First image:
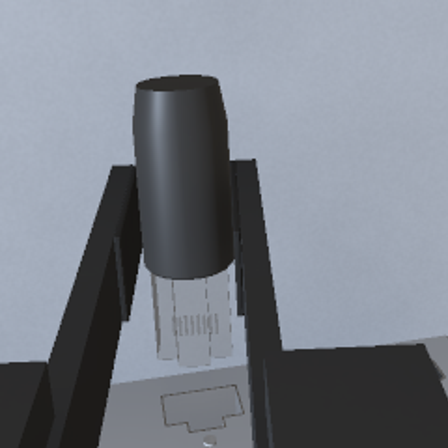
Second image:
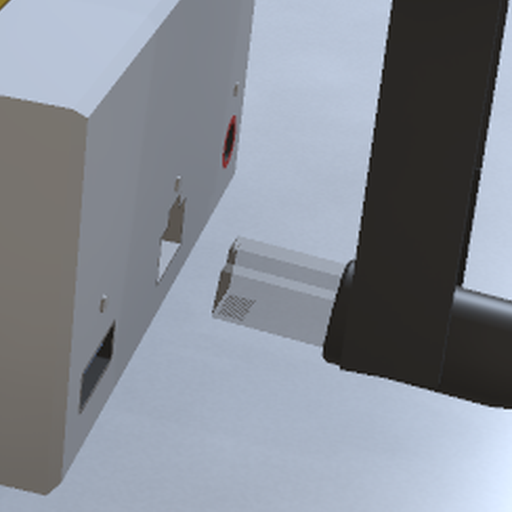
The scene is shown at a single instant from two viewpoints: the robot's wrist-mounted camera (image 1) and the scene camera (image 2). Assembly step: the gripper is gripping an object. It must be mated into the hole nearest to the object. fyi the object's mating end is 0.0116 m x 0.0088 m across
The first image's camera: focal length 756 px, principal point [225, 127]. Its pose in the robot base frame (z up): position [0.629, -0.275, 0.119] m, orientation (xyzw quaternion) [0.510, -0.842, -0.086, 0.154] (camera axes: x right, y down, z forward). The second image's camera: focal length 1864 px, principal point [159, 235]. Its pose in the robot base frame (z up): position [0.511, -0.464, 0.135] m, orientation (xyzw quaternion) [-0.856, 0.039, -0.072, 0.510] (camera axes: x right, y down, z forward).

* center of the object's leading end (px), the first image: [195, 348]
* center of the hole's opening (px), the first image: [201, 404]
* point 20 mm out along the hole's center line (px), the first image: [194, 293]
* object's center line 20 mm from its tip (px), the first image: [187, 231]
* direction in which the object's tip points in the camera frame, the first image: [0.05, 0.97, 0.25]
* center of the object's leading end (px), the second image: [225, 279]
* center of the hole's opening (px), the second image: [171, 240]
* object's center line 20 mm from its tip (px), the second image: [373, 319]
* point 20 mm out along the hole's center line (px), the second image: [320, 271]
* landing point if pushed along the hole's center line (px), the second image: [168, 267]
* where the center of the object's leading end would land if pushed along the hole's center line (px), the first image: [198, 388]

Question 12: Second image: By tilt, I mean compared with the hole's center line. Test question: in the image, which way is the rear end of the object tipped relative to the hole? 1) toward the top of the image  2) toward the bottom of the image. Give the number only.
2

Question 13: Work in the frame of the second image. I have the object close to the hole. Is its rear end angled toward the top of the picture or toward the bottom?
Bottom

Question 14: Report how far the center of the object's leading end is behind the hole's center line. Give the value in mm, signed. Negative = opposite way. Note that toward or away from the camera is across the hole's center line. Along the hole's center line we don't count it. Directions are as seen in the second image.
2.0

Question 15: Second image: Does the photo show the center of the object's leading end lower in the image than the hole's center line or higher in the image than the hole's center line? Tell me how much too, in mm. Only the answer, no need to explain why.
3.6 mm lower

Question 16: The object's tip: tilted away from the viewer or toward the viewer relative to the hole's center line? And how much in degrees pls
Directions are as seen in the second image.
2° toward

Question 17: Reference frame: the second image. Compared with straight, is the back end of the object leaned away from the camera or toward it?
Away from the camera

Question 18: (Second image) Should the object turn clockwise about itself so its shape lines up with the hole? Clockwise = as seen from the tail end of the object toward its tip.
no
